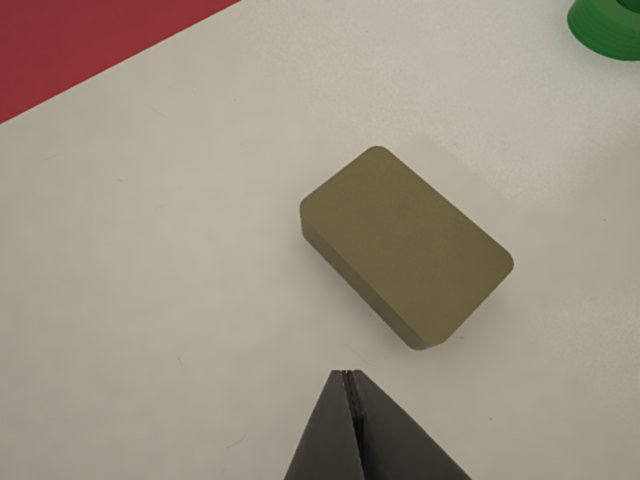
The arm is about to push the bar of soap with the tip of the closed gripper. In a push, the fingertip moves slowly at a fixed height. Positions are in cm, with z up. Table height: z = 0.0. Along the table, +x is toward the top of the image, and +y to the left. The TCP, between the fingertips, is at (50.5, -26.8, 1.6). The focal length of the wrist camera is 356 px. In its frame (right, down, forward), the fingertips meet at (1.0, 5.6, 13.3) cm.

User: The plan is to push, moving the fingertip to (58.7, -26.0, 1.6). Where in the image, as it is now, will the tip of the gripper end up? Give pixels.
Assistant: (323, 197)

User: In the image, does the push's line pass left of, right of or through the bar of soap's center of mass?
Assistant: Left of it

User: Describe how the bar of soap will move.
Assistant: It slides, and turns clockwise by about 25° (seen from above).

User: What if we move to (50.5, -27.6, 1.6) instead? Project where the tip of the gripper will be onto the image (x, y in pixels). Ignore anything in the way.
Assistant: (368, 389)
